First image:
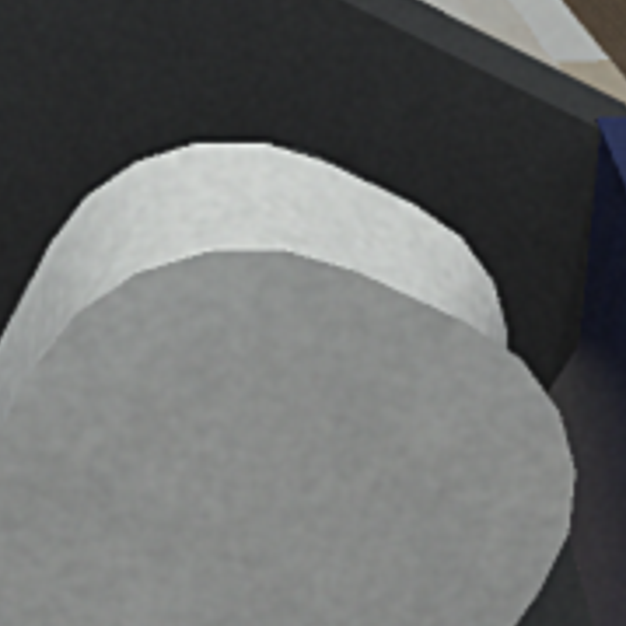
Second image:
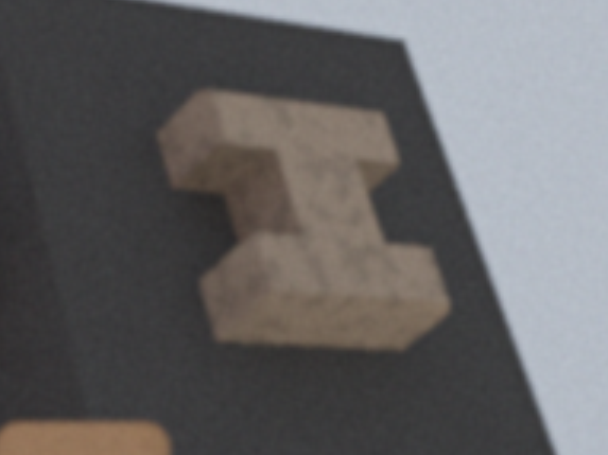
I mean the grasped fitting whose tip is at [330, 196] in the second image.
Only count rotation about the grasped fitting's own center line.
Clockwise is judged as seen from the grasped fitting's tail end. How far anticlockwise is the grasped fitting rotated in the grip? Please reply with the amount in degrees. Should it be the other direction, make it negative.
-27
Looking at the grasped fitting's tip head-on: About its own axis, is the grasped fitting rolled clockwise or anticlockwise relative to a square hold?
anticlockwise
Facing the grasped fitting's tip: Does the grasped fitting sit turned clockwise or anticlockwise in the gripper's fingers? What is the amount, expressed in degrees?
27° anticlockwise
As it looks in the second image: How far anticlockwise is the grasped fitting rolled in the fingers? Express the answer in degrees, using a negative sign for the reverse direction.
27
